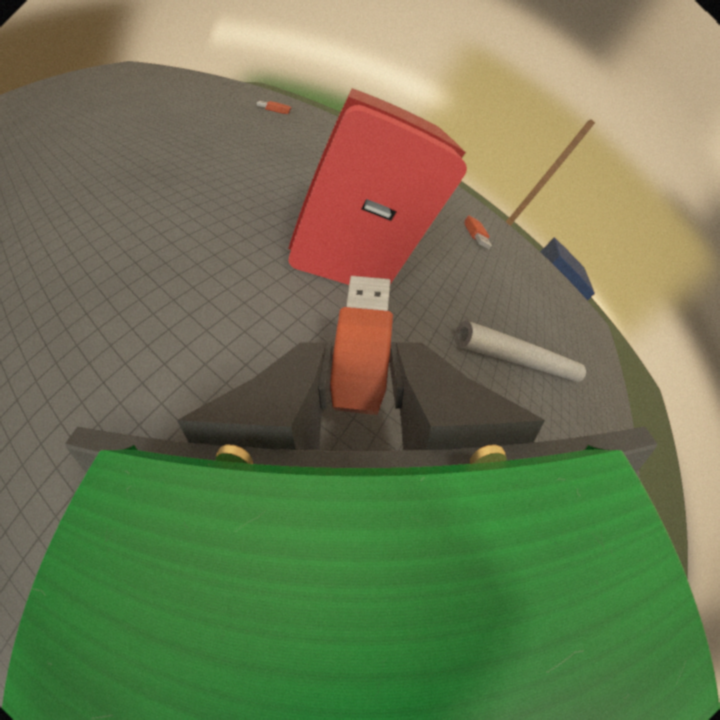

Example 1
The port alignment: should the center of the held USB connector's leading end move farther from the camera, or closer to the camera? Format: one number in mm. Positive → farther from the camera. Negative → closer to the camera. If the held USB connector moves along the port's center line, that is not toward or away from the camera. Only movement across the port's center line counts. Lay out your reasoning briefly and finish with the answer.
Tip at (370, 281), port at (379, 210)
Gap along the axis ≈ 29.7 mm
Pushed straight in, it lands at (368, 232)
Its miss has a component of 21.4 px farther from the camera
Scale that way ≈ 2.29 px/mm
Offset = 21.4 / 2.29 = 9.3 mm
So: -9.3
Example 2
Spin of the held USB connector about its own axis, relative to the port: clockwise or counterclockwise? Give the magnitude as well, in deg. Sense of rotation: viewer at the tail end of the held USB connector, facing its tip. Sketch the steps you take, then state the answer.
Across its tip, its midline runs from (351, 279) to (389, 282)
Matched to the port, that would run from (352, 275) to (387, 286)
So it's rolled about 23° counterclockwise
So: counterclockwise, 23 degrees
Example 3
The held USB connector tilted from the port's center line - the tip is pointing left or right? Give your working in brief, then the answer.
Tip at (370, 281)
30 mm back along its center line: (359, 375)
If it were straight, that would be at (372, 360)
The difference has a component of 15.4 px left
At about 3.85 px/mm, that's 15.4 / 3.85 = 4.0 mm
Its tail end leans asin(4.0 / 30) = 8° that way, so its tip points right
So: right
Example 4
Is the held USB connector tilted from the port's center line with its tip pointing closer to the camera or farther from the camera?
closer
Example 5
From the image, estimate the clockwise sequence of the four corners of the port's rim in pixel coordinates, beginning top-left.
(366, 198), (397, 211), (391, 221), (360, 209)
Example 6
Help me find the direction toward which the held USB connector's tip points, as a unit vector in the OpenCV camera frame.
[0.11, -0.96, 0.27]
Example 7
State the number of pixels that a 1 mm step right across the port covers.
2.8
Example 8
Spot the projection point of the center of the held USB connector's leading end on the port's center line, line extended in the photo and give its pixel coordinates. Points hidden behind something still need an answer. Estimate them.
(383, 255)
